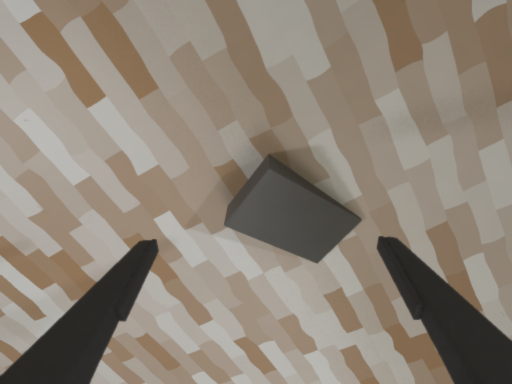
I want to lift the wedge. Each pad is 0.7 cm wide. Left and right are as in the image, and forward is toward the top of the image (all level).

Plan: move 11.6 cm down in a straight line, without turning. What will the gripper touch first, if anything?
The table
